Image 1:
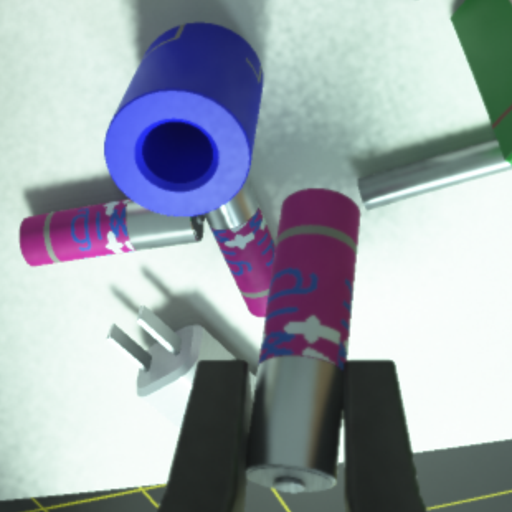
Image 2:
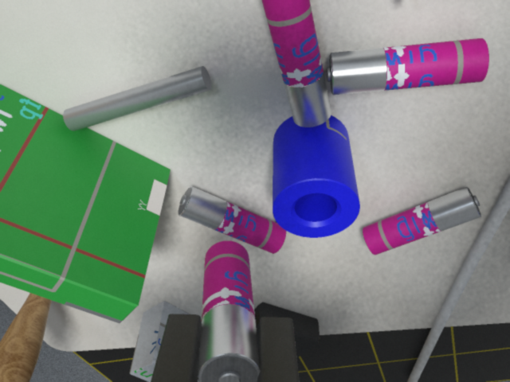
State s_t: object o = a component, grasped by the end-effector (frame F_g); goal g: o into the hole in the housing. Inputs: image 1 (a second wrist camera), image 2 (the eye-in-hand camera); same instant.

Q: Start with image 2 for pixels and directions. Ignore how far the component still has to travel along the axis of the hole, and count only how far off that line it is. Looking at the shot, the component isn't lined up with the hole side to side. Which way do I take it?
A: Right
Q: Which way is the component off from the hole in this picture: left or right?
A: left
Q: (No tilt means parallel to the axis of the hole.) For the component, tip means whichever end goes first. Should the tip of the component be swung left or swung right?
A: It should be swung right.
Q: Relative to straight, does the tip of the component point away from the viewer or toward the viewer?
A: away
